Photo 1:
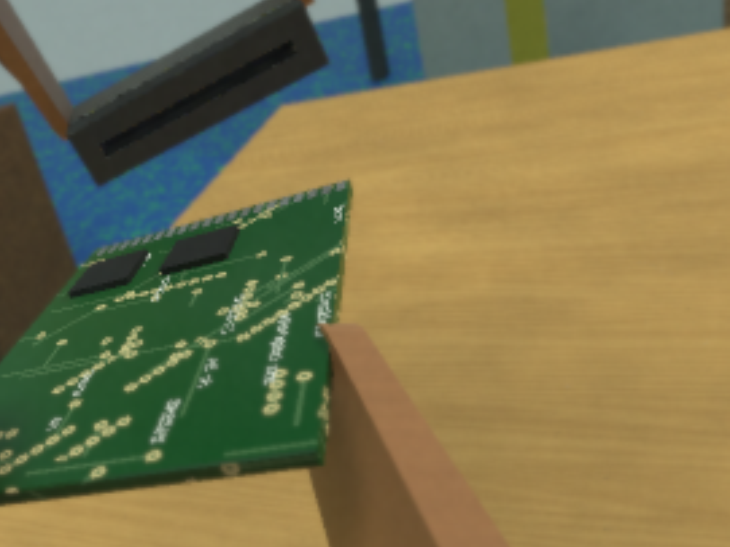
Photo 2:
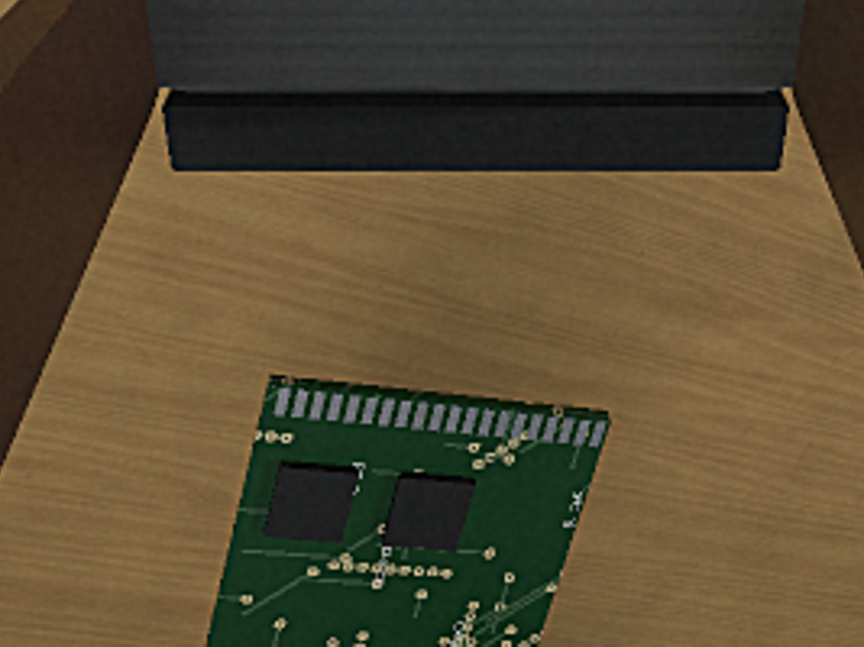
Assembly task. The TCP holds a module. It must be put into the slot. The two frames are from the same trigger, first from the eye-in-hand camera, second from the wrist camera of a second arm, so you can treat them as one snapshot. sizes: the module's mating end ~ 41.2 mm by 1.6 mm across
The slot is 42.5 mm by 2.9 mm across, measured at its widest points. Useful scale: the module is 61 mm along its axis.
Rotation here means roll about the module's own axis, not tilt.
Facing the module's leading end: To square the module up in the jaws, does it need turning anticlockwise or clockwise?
Anticlockwise
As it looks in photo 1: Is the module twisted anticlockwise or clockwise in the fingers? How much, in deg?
22° anticlockwise
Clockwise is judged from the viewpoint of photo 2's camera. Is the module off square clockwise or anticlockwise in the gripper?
Clockwise
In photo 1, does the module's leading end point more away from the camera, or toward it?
Away
